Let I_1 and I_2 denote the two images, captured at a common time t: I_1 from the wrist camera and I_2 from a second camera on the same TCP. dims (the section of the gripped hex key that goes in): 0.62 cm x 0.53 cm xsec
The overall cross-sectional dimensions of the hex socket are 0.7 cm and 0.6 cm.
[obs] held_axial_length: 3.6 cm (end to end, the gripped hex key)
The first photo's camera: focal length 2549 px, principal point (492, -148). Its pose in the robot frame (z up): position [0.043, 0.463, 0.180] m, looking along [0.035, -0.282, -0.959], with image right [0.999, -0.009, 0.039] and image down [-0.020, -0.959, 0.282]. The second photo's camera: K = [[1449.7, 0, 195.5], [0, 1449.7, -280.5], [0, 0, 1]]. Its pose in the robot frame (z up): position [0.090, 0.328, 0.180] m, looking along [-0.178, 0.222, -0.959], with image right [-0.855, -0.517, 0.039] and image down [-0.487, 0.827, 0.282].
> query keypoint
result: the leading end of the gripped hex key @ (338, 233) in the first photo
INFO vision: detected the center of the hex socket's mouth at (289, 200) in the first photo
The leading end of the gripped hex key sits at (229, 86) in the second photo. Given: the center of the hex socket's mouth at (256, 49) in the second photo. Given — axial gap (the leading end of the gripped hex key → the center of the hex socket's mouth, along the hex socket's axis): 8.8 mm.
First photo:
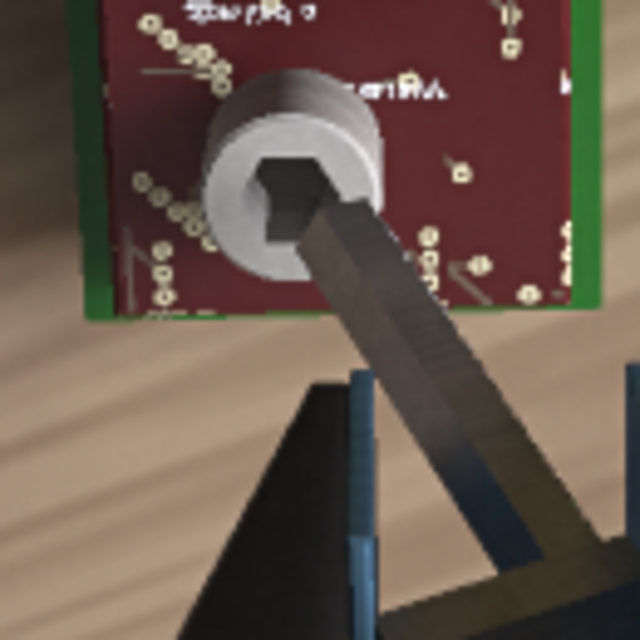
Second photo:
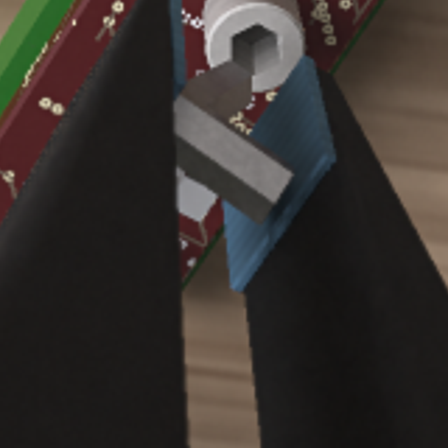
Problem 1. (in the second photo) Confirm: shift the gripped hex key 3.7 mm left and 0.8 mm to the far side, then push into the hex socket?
Not yet. That move goes the wrong way. Swing the gripped hex key's back end 9° right and 27° to the far side, pivoting on its leading end. Move the gripped hex key 3.7 mm right and 0.8 mm to the far side. Then slide it straight in.
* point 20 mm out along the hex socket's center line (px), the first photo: (276, 344)
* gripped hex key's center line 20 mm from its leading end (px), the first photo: (478, 446)
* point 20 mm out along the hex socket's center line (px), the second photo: (271, 145)
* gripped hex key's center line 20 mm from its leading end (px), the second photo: (197, 106)
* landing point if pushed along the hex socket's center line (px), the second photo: (224, 47)
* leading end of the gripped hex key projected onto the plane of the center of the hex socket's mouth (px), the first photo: (341, 175)
